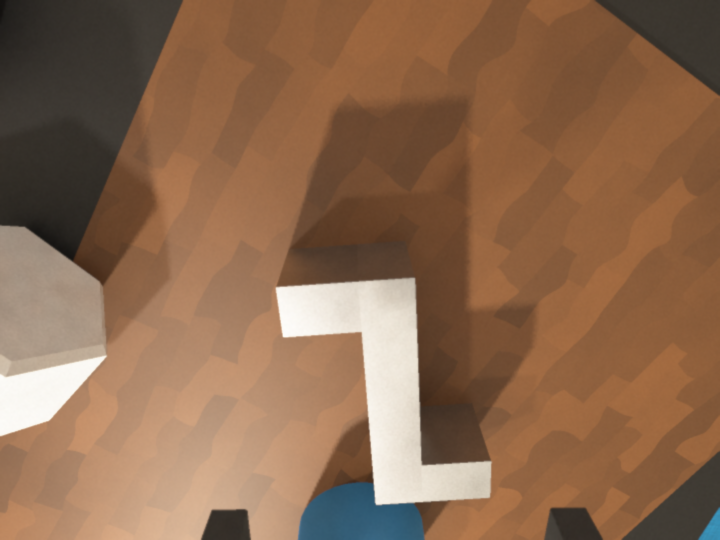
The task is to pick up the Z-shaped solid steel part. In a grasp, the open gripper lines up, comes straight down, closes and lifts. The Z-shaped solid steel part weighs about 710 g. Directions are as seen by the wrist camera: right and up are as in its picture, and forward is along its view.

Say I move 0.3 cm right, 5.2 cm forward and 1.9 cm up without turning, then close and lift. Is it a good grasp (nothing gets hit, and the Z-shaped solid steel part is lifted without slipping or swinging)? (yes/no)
no

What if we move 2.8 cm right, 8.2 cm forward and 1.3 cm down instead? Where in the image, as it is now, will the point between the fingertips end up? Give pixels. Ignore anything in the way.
(455, 457)
